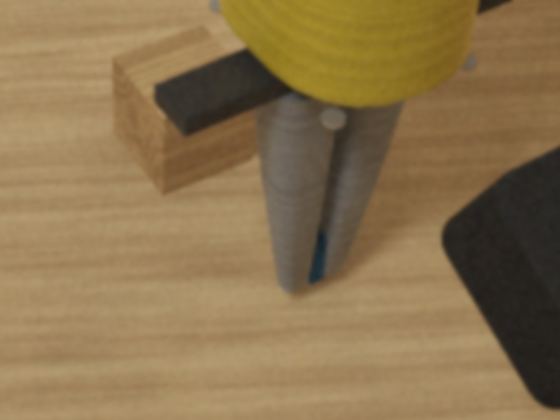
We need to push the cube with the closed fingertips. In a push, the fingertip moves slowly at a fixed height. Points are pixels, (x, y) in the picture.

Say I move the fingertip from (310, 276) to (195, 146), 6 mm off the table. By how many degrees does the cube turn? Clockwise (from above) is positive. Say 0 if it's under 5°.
0
